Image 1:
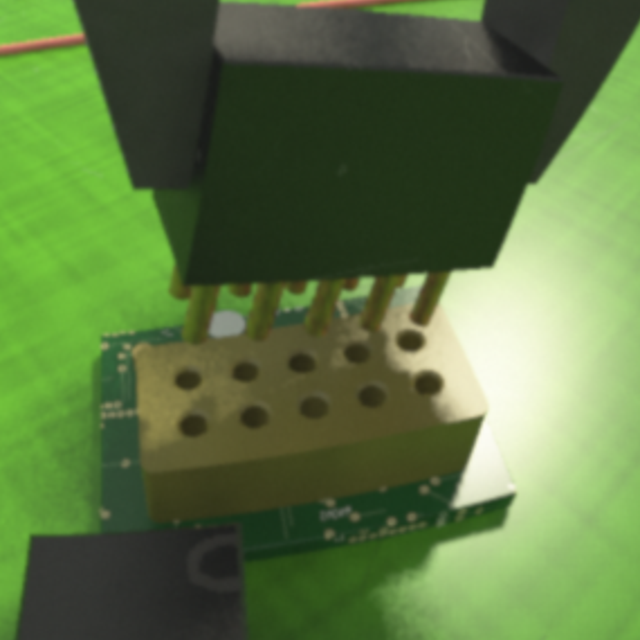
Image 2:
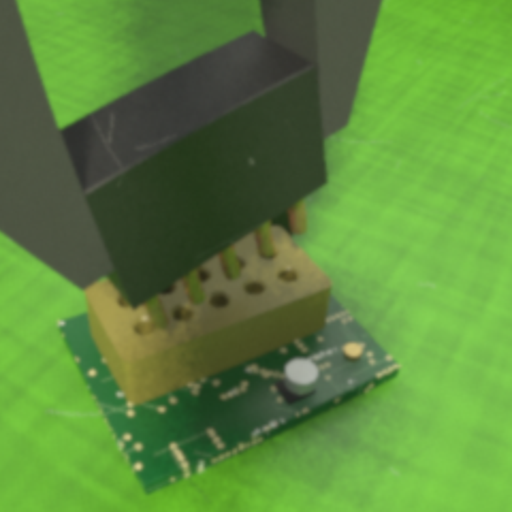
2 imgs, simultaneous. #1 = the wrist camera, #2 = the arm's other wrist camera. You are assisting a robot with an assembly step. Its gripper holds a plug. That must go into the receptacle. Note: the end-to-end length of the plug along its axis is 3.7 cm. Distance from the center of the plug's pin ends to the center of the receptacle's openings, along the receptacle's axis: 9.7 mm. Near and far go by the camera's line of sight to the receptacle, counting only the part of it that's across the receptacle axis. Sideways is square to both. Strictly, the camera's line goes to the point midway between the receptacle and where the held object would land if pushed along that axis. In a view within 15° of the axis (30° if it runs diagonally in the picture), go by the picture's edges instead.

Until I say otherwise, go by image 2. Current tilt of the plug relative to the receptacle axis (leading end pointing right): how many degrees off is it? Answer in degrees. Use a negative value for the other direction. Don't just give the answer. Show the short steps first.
Leading end at (220, 262)
30 mm back along its center line: (185, 134)
If it were straight, that would be at (225, 119)
The difference has a component of 39.1 px left
At about 6.26 px/mm, that's 39.1 / 6.26 = 6.2 mm
Its top leans asin(6.2 / 30) = 12° that way, so its leading end points right
=> 12
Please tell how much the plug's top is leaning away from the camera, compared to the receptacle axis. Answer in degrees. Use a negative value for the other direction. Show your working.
If it were straight, the plug would be seen about 49° from end-on
It's seen about 43° from end-on
Its top leans 49 - 43 = 6° toward the camera, so its leading end points away from the camera
=> -6
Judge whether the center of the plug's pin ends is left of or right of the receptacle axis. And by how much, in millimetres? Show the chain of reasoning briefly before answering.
Leading end at (220, 262), receptacle at (209, 286)
Gap along the axis ≈ 9.7 mm
Pushed straight in, it lands at (219, 300)
Its miss has a component of 10.2 px right
Scale that way ≈ 5.06 px/mm
Offset = 10.2 / 5.06 = 2.0 mm
=> Right, 2.0 mm
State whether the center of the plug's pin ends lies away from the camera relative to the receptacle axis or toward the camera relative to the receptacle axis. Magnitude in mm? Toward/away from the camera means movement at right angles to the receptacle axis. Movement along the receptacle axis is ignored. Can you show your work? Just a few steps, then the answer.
Image 2: leading end at (220, 262), receptacle at (209, 286)
Image 1: leading end at (304, 307), receptacle at (308, 382)
Let g be the gap along the axis, d the offset away from image 2's camera, and s the offset to the right in image 2
s ≈ 2.0 mm
In image 2 it looks 4.6 mm out along the axis: 0.73 g + 0.68 d - 0.01 s = 4.6
In image 1 it looks 9.5 mm out along the axis: 0.66 g - 0.73 d + 0.16 s = 9.5
Solving: g = 9.8 mm, d = -3.7 mm
=> Toward, 3.7 mm
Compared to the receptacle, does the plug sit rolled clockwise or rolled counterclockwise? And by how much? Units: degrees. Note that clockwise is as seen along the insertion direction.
Counterclockwise, 7 degrees
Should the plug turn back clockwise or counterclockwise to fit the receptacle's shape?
clockwise
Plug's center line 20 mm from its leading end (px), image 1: (346, 173)
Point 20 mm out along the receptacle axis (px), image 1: (315, 266)
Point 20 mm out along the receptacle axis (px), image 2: (210, 204)
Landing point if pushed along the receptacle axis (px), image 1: (302, 359)
